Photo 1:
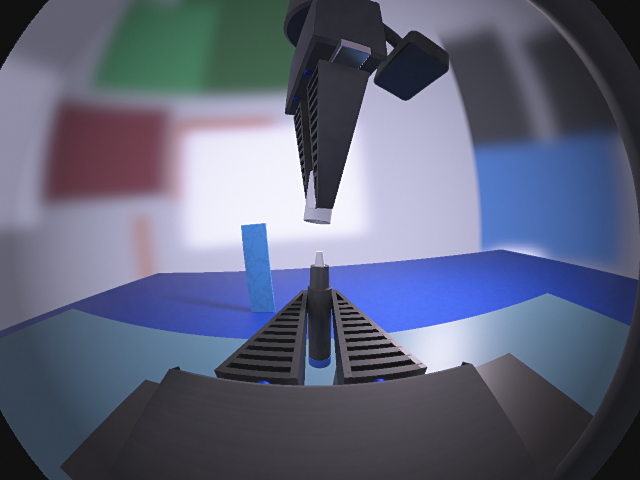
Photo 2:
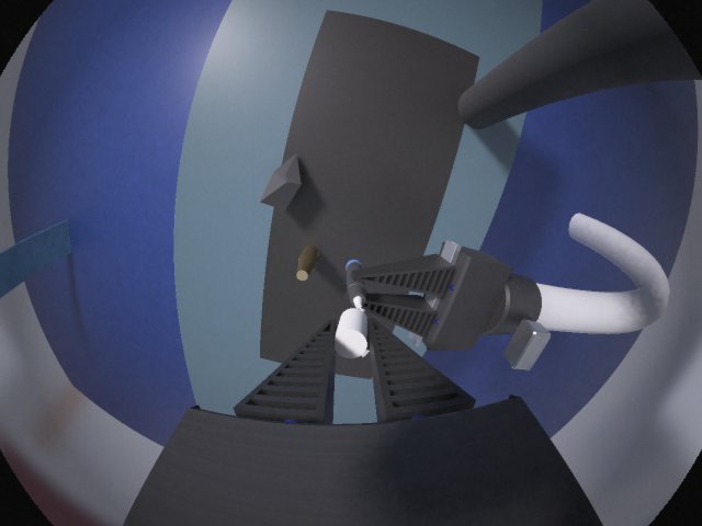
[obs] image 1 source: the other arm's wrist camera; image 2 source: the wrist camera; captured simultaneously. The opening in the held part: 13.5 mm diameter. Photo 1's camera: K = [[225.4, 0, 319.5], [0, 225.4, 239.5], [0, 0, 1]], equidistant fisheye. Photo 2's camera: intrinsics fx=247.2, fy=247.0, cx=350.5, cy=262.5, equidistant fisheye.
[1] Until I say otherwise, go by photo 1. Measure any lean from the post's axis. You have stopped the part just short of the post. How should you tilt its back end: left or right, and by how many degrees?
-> Left, 8°
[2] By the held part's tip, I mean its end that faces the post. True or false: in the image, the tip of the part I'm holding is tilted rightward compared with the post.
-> False
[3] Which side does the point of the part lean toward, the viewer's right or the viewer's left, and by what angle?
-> The viewer's left, 8°
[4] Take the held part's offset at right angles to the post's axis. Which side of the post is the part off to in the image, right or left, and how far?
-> Left, 1.6 mm
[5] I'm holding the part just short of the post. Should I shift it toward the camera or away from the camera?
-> I should shift it toward the camera.
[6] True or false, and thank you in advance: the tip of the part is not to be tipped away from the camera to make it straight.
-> False
